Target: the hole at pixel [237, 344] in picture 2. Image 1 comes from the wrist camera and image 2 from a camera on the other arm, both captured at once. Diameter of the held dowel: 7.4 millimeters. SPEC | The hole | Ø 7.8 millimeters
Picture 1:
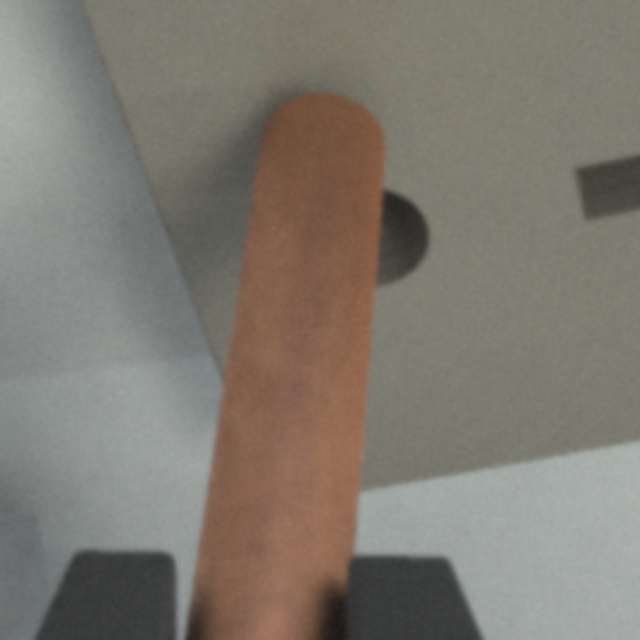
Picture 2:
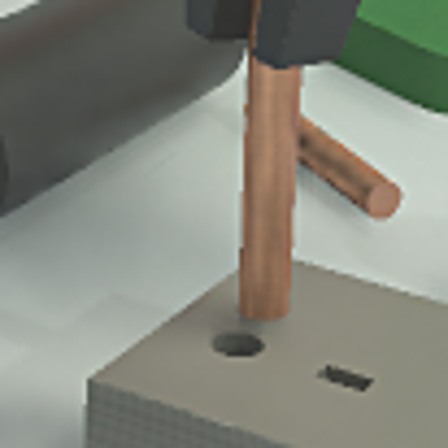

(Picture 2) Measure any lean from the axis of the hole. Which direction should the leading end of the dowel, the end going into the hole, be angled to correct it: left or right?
left

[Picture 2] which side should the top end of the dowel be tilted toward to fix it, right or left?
right

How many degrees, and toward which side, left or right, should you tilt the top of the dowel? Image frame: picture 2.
2 degrees, right

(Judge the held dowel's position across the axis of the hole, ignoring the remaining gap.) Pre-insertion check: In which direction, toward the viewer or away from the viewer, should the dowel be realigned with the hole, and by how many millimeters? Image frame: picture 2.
Toward the viewer, 8 mm

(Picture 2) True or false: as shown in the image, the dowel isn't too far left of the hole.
True

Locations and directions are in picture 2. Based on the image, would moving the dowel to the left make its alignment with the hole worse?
No

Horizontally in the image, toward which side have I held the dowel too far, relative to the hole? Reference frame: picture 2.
The right.

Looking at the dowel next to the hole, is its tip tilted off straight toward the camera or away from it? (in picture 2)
Its tip is tilted off toward the camera.

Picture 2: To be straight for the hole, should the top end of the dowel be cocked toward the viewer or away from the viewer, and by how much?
Toward the viewer, 2°
